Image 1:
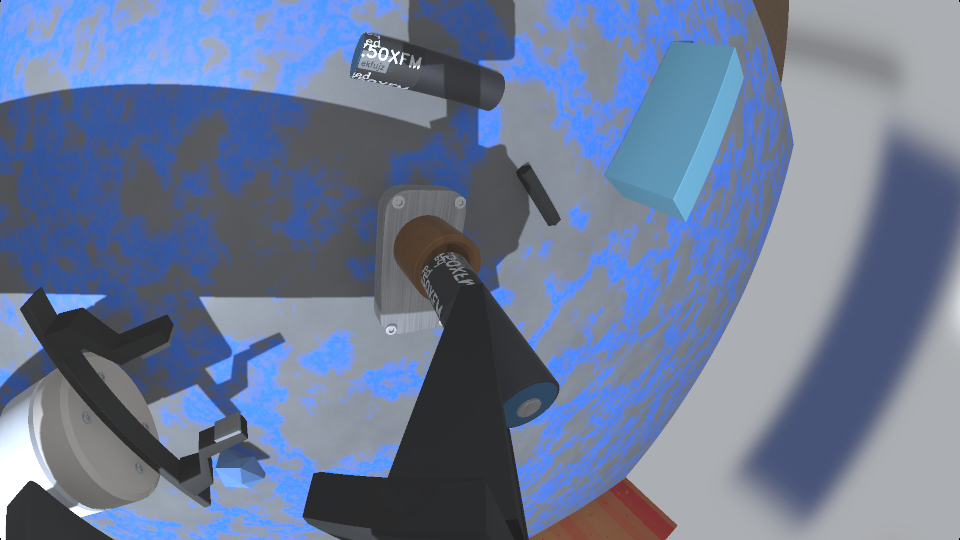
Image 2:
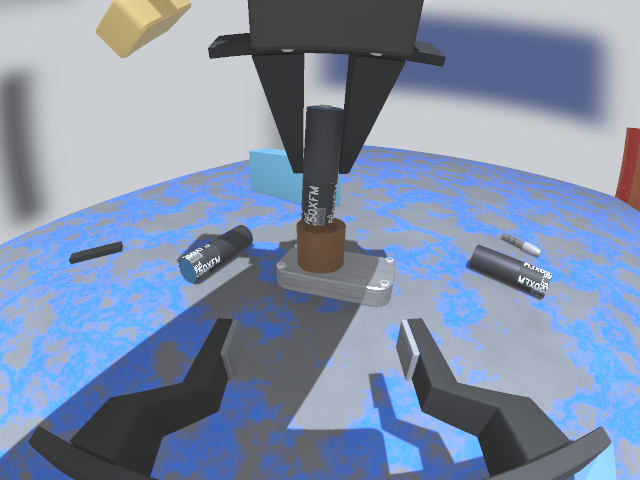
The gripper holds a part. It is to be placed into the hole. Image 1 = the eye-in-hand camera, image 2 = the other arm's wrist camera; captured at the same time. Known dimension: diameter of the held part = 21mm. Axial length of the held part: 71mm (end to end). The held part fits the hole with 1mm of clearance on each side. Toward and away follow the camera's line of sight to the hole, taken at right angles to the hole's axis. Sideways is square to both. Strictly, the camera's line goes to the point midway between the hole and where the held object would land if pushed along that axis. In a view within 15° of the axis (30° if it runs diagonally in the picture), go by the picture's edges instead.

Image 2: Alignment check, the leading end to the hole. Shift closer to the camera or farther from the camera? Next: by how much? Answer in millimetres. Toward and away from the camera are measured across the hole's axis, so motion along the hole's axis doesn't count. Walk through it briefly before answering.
Image 2: leading end at x=317, y=218, hole at x=321, y=224
Image 1: leading end at x=445, y=274, hole at x=449, y=269
Let g be the gap along the axis, d the offset away from image 2's camera, and s the offset to the right in image 2
s ≈ -2.6 mm
In image 2 it looks 3.8 mm out along the axis: 0.93 g + 0.37 d = 3.8
In image 1 it looks 2.5 mm across the axis (down is positive): -0.87 d + 0.5 s = 2.5
Solving: g = 5.8 mm, d = -4.4 mm
Final answer: 4.4 mm farther
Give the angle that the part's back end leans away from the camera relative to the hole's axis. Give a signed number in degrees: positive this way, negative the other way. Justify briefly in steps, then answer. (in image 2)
If it were straight, the part would be seen about 70° from end-on
It's seen about 62° from end-on
Its back end leans 70 - 62 = 8° closer to the camera, so its leading end points farther from the camera
Final answer: -8
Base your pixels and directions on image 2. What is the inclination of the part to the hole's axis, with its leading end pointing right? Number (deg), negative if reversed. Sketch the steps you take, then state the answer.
Leading end at x=317, y=218
50 mm back along its center line: x=322, y=141
If it were straight, that would be at x=318, y=139
The difference has a component of 4.6 px right
At about 1.72 px/mm, that's 4.6 / 1.72 = 2.7 mm
Its back end leans asin(2.7 / 50) = 3° that way, so its leading end points left
Final answer: -3
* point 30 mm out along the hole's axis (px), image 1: x=485, y=303
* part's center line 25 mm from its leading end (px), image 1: x=467, y=310
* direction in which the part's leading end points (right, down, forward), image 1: [-0.40, -0.51, 0.77]
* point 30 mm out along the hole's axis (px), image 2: x=322, y=179
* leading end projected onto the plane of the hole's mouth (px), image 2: x=317, y=226
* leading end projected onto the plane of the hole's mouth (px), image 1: x=439, y=268
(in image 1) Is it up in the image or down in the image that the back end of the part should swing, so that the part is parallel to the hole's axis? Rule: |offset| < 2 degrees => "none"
up
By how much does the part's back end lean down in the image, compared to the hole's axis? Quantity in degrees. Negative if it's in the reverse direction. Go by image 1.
8
